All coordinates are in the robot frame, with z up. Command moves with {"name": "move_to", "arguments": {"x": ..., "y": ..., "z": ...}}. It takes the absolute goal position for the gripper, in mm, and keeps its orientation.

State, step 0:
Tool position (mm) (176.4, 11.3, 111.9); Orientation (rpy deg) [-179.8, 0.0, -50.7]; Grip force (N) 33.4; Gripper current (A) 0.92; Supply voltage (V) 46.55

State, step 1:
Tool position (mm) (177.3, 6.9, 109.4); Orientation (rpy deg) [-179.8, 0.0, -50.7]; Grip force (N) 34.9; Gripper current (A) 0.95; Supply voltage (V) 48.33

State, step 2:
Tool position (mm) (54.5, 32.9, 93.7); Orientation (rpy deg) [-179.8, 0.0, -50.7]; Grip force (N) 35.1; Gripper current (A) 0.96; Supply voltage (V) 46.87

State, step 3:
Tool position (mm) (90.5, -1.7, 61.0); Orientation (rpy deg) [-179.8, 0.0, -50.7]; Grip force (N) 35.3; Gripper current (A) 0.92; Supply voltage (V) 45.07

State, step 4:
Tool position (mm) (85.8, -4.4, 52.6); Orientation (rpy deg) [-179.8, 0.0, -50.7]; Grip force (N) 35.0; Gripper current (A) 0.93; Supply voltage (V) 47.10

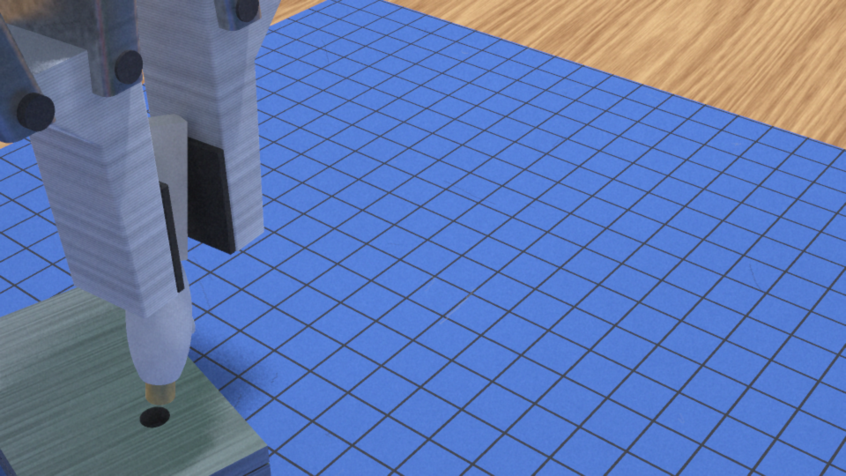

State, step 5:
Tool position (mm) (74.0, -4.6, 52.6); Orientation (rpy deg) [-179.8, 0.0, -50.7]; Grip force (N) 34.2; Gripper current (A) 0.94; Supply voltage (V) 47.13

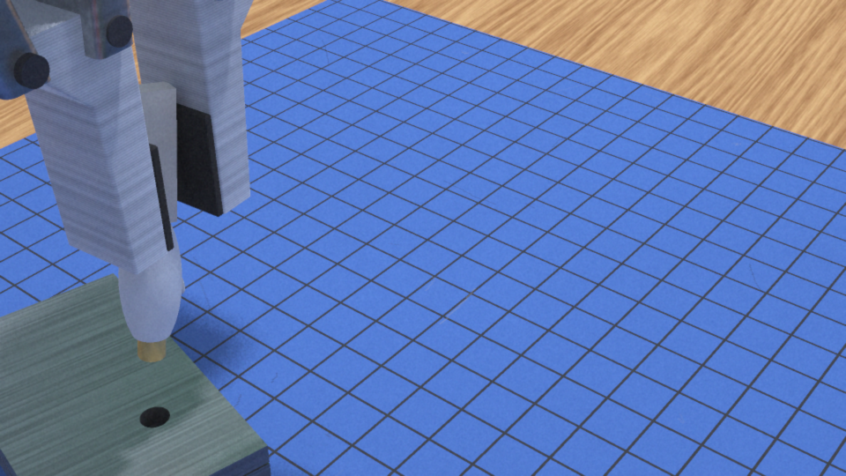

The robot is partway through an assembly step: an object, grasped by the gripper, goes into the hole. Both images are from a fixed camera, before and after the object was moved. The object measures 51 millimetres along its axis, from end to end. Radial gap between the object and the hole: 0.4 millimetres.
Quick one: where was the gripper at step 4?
(85.8, -4.4, 52.6)
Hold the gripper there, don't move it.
{"name": "move_to", "arguments": {"x": 74.0, "y": -4.6, "z": 52.6}}
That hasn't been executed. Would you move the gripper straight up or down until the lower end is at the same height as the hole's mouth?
{"name": "move_to", "arguments": {"x": 74.0, "y": -4.6, "z": 35.8}}
